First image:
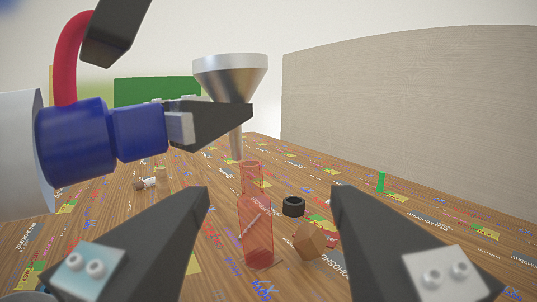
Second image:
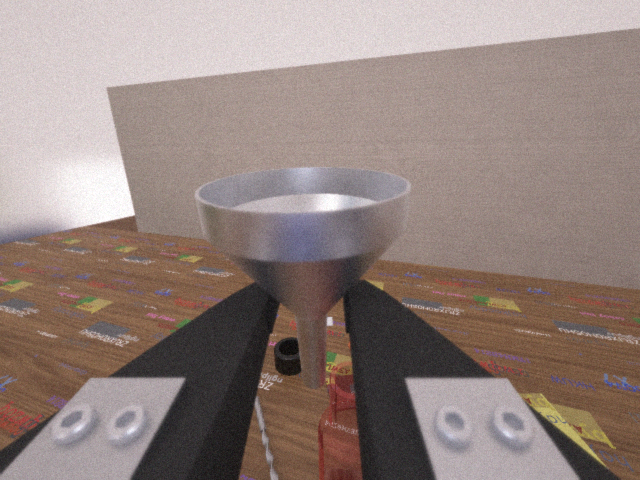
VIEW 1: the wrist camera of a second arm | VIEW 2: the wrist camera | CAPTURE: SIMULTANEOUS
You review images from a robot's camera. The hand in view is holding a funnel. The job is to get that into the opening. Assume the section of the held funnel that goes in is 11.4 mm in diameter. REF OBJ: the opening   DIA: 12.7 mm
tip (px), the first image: (237,158)
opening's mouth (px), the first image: (250,163)
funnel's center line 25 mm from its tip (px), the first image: (234,127)
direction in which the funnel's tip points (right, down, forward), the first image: [0.05, 0.96, 0.27]
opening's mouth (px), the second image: (351,378)
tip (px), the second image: (314,378)
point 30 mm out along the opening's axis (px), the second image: (354,318)
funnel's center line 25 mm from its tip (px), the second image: (311,328)
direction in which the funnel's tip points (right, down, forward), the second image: [0.03, 0.92, 0.40]
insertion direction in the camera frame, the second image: [0.01, 0.92, 0.40]
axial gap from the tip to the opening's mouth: 0.9 mm
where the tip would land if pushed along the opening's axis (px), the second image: (314,380)
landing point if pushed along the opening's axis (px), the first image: (237,159)
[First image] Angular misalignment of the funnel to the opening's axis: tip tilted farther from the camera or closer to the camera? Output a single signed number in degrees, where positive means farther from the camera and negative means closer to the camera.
-1
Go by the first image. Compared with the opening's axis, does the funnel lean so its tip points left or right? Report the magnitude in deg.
1° right
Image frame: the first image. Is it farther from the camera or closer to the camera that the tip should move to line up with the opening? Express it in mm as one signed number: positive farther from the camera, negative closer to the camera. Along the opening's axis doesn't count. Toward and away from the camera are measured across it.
-11.0
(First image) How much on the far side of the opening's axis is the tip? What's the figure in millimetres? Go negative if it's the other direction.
11.0
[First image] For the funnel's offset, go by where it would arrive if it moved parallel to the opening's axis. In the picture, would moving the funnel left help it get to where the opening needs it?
No
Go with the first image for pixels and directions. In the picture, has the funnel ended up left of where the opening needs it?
Yes
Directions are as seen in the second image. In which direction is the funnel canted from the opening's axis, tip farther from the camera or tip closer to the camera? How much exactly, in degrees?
0°
